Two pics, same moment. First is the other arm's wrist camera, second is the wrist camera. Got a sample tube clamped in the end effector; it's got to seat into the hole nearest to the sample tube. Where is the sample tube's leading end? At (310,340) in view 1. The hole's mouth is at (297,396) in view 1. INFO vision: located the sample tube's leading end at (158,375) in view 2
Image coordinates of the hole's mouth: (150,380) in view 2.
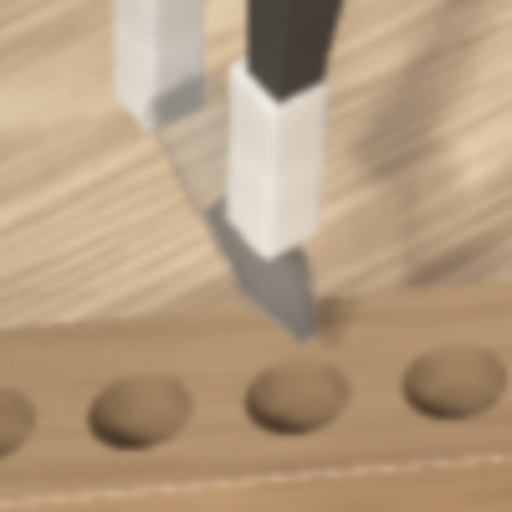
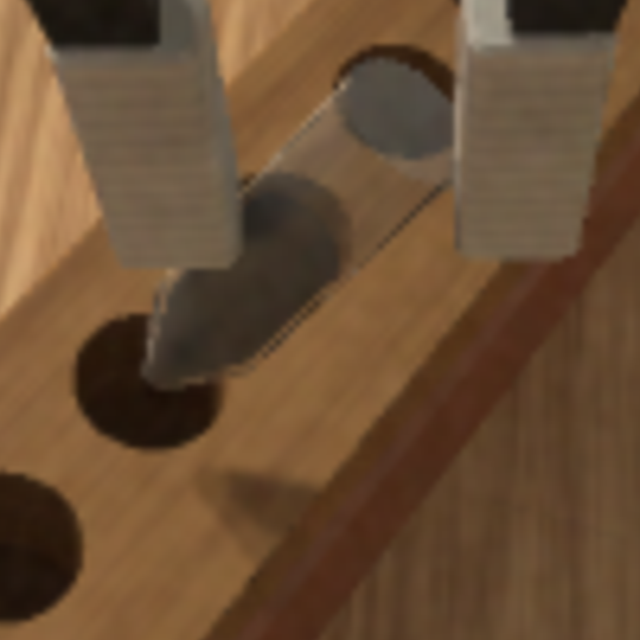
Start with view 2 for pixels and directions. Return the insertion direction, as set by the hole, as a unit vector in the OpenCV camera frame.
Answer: [-0.20, 0.41, 0.89]
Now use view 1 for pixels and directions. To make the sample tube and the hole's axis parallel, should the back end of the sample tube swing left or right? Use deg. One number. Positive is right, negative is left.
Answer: 16
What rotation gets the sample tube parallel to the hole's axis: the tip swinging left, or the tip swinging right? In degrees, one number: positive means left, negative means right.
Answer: 16
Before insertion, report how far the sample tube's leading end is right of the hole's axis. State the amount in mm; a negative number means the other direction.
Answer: 2.9
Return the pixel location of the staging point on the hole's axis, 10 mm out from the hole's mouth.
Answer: (286,340)
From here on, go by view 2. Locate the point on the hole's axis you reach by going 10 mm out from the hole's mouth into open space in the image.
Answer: (160,327)
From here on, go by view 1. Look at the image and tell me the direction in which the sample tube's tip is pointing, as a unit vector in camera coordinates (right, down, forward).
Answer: [0.39, 0.84, 0.36]
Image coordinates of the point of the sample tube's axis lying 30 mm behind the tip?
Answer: (206,142)
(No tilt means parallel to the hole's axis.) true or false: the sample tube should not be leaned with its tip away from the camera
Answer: false
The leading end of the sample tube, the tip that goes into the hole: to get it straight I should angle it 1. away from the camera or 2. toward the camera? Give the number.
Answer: 1
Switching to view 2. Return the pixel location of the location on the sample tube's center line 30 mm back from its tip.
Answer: (353,177)
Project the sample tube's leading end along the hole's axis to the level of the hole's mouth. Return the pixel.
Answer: (150,415)
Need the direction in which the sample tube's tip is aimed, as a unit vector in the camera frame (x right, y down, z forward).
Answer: [-0.56, 0.44, 0.70]
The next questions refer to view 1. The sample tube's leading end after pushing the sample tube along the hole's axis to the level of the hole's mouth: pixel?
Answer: (317,383)
